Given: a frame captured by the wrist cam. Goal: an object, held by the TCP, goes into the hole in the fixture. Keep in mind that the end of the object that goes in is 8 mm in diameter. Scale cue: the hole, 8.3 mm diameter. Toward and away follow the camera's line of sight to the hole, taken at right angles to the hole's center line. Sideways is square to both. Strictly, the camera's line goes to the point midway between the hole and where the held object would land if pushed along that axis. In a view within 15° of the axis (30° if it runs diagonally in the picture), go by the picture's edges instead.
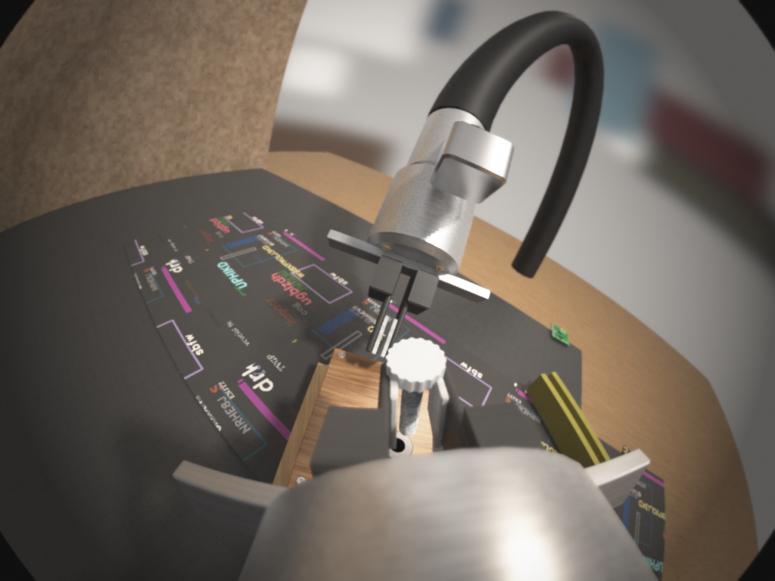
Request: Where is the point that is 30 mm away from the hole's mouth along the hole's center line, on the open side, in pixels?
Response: (420, 415)

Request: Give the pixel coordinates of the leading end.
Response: (407, 429)

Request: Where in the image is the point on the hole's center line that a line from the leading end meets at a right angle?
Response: (408, 430)

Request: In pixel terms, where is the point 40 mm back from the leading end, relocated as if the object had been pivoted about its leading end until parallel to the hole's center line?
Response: (446, 375)

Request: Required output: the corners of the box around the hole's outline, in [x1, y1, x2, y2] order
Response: [389, 437, 405, 452]

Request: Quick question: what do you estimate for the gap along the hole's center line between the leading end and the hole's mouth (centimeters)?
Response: 1.65 cm

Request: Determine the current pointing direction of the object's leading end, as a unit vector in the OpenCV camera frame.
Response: [0.00, 0.83, 0.56]

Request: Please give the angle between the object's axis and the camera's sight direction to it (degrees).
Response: 28 degrees

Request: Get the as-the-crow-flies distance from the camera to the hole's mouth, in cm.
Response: 14.4 cm

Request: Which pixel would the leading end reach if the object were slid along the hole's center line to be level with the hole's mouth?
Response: (396, 443)

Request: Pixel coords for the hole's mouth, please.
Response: (397, 445)

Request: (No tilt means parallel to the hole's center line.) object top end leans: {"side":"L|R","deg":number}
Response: {"side":"L","deg":13}

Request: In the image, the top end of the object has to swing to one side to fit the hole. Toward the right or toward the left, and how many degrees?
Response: Toward the right, 13°
